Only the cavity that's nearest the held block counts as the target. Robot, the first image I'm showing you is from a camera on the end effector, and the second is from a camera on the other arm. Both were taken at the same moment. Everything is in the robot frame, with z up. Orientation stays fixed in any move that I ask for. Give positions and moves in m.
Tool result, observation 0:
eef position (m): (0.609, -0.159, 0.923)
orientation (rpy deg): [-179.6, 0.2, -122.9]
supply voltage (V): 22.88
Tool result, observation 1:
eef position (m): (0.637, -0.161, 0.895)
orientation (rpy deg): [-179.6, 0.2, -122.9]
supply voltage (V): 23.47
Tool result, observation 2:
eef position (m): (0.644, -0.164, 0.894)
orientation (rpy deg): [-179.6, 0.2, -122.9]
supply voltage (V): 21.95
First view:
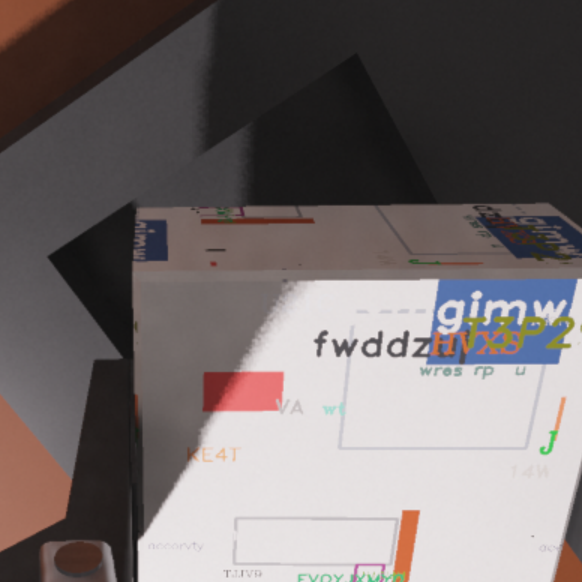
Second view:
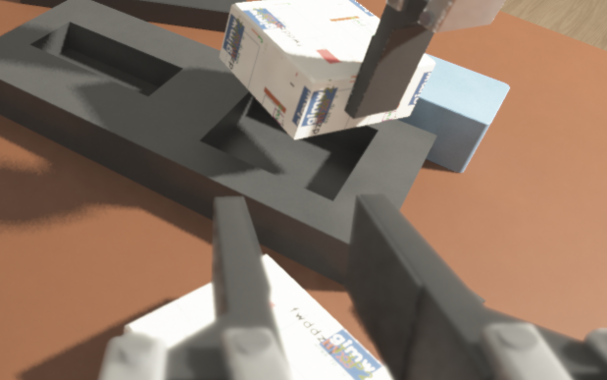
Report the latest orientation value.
[-179.6, 0.2, -122.9]

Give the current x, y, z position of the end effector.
(0.644, -0.164, 0.894)

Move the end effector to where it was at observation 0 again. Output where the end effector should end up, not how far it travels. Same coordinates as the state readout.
(0.609, -0.159, 0.923)

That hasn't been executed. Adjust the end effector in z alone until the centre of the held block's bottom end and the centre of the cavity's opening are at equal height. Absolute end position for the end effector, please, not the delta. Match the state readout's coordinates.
(0.644, -0.164, 0.872)

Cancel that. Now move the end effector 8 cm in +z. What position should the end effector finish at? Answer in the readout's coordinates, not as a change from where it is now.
(0.644, -0.164, 0.974)
